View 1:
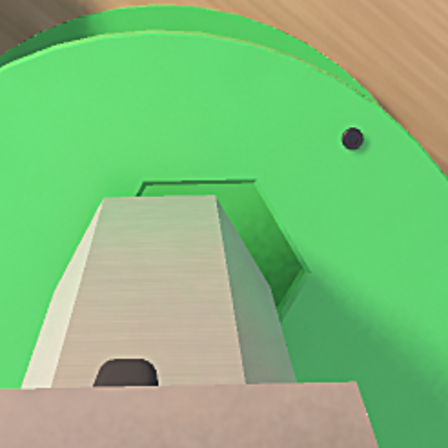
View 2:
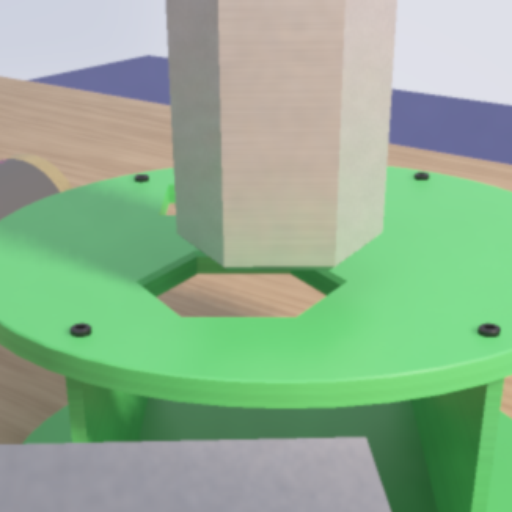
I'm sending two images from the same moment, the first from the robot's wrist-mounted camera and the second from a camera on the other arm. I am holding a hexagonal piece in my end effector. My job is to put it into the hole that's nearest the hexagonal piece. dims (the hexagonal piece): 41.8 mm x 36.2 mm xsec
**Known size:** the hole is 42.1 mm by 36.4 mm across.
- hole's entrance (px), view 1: (201, 275)
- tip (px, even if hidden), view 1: (162, 287)
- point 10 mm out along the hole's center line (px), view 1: (202, 290)
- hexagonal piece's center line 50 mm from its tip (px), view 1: (159, 375)
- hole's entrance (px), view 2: (241, 281)
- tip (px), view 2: (279, 238)
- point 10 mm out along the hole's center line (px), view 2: (240, 234)
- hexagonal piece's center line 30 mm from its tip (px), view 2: (280, 84)
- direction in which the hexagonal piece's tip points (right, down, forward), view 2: [0.02, 0.84, 0.54]
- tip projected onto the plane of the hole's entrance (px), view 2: (278, 282)
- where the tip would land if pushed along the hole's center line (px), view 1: (162, 274)
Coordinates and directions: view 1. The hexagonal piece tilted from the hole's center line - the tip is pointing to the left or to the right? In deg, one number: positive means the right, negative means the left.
-0.1
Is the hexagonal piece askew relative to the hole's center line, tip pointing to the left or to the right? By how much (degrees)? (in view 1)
left, 0.1°
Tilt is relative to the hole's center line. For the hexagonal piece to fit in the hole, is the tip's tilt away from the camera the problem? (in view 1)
Yes
